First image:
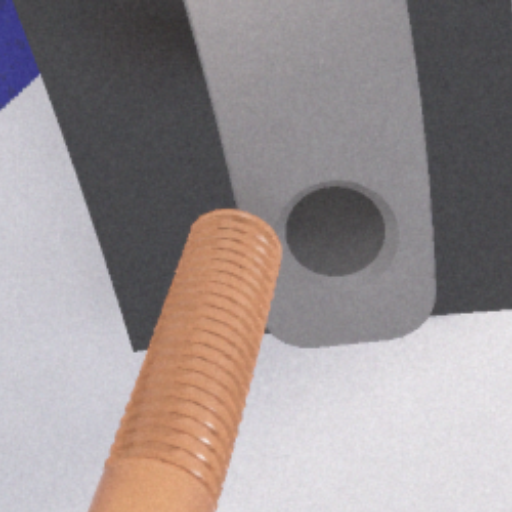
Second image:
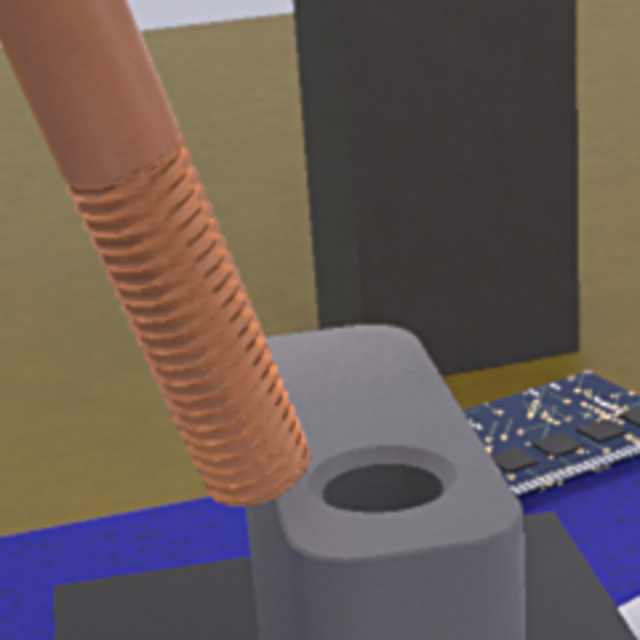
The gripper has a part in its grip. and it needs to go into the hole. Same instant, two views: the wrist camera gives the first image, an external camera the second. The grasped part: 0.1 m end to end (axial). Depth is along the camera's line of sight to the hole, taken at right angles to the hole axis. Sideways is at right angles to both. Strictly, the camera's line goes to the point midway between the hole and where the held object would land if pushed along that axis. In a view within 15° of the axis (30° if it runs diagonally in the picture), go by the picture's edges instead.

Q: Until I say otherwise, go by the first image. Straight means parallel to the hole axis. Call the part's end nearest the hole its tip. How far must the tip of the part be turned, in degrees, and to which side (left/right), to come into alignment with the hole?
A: 15.6 degrees, left
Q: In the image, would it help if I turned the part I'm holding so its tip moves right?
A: No
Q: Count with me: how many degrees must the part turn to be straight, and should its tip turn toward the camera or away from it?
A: 8.6 degrees, away from the camera.
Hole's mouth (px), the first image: [337, 238]
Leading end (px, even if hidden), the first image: [236, 244]
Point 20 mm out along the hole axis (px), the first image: [356, 300]
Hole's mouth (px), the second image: [382, 477]
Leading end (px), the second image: [259, 472]
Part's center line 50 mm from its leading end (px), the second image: [126, 166]
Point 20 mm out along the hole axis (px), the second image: [373, 346]
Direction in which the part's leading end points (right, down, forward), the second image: [0.29, 0.77, 0.58]
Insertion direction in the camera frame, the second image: [0.06, 0.91, 0.42]
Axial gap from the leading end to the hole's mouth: 2 mm
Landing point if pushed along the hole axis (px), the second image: [261, 487]
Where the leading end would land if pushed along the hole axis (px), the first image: [235, 238]
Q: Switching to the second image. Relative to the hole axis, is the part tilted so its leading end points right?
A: Yes
